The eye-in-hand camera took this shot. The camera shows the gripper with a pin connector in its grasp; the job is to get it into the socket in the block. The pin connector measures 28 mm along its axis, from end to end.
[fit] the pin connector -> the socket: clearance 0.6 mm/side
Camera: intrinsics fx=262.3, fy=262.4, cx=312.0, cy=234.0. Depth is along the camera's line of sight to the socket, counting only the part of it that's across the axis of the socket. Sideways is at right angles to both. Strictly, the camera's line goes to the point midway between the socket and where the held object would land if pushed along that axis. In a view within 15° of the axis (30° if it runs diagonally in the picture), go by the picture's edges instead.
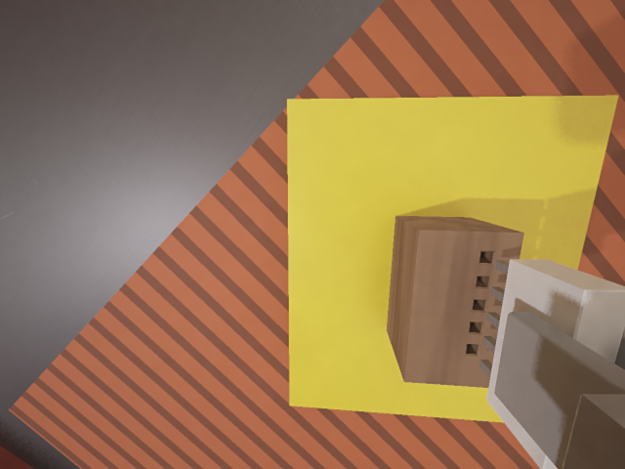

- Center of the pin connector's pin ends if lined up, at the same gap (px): (491, 315)
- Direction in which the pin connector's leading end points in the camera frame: [0.00, -0.21, 0.98]
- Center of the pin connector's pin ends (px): (490, 315)
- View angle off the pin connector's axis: 43°
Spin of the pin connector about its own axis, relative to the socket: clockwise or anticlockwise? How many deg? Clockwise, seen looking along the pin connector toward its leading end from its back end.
1° anticlockwise
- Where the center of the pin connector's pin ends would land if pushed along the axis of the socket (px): (479, 305)
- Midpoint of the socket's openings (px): (479, 305)
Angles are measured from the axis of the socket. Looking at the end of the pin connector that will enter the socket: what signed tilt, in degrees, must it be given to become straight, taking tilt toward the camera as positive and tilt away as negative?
-4°
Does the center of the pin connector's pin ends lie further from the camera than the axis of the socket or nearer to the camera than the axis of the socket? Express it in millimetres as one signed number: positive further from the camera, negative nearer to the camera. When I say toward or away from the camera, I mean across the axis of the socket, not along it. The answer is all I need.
-0.1
